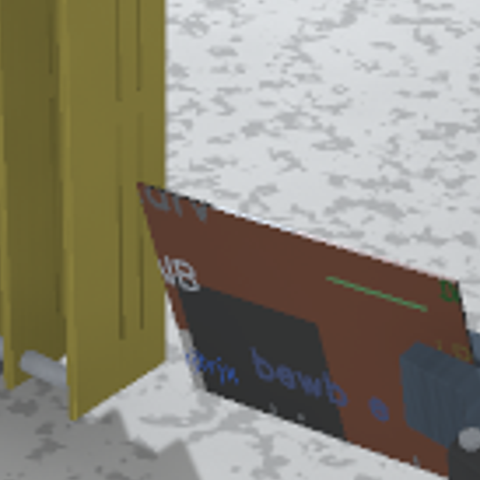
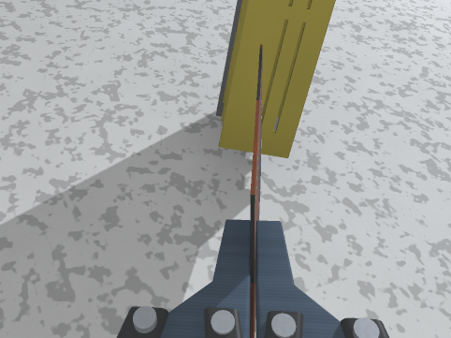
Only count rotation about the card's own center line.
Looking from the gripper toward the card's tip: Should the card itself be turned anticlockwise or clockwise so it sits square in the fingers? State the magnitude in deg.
0 degrees
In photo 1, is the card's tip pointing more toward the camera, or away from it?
Away
